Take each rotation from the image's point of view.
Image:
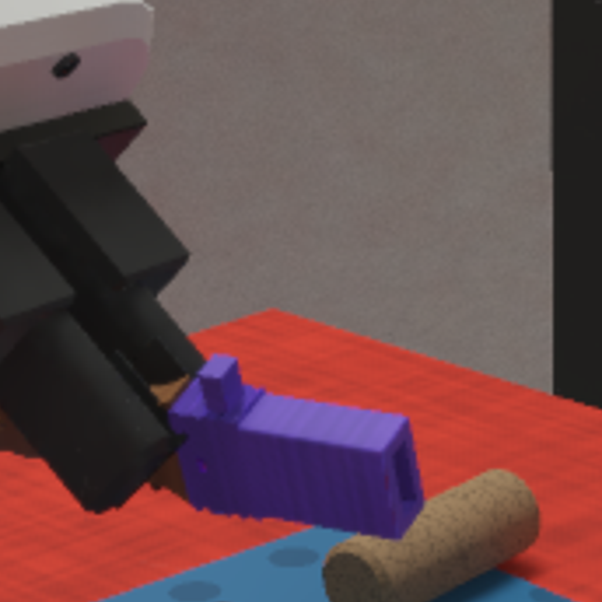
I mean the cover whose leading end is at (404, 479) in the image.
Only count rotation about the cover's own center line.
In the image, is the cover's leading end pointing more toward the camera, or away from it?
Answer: Toward

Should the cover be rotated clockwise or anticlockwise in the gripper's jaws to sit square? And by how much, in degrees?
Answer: 23° clockwise
